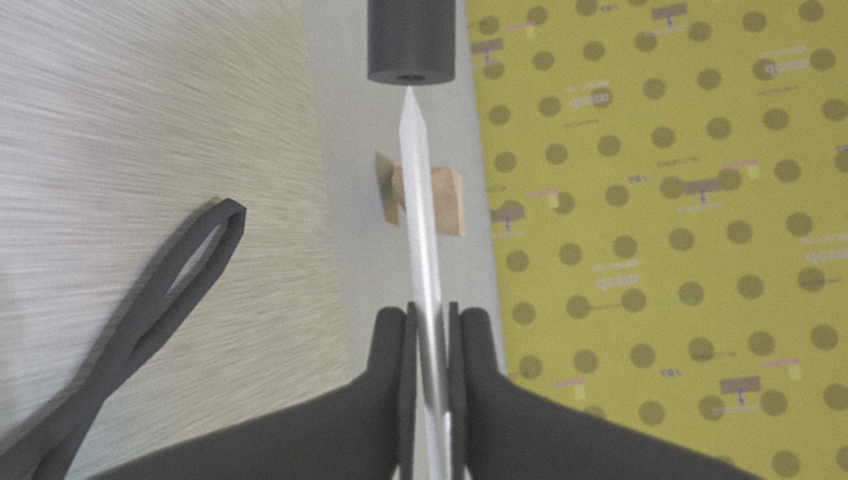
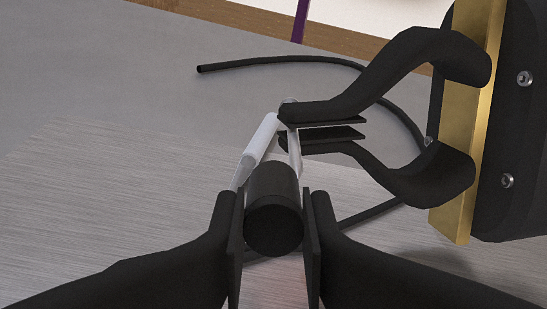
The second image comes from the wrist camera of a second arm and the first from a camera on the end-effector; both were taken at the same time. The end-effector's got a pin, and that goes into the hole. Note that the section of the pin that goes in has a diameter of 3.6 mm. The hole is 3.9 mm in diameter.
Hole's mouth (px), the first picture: [411, 78]
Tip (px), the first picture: [409, 87]
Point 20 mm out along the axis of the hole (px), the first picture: [410, 220]
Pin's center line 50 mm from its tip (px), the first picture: [442, 459]
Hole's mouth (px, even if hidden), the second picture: [273, 183]
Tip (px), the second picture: [297, 180]
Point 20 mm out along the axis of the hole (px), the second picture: [273, 157]
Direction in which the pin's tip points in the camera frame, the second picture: [0.00, 0.42, -0.91]
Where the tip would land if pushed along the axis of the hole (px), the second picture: [298, 183]
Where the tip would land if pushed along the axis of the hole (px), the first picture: [409, 69]
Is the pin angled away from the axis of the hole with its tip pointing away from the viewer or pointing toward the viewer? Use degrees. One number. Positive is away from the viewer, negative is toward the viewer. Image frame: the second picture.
5
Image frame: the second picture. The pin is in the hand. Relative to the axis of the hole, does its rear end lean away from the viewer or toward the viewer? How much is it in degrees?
Toward, 5°
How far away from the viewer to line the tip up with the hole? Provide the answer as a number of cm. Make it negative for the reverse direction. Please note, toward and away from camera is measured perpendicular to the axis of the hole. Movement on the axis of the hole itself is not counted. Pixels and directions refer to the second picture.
-0.05
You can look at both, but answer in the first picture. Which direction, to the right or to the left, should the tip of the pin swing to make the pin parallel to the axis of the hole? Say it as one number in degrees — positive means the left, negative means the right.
-5
